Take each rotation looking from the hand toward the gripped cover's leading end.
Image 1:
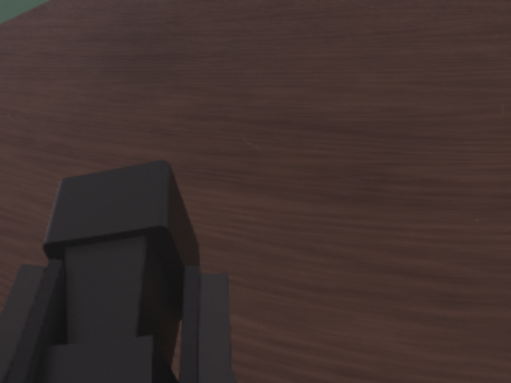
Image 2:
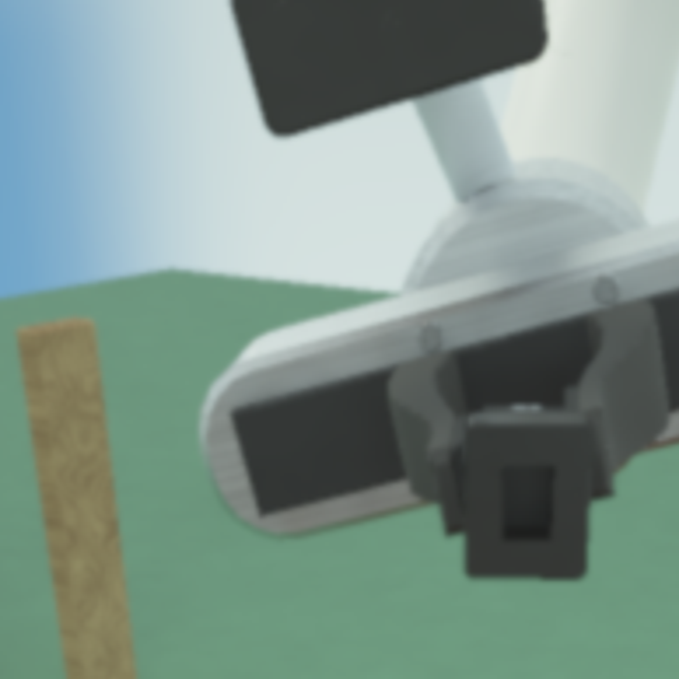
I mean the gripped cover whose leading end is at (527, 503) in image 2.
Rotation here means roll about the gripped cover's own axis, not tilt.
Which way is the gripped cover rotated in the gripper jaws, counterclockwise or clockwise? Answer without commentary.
counterclockwise
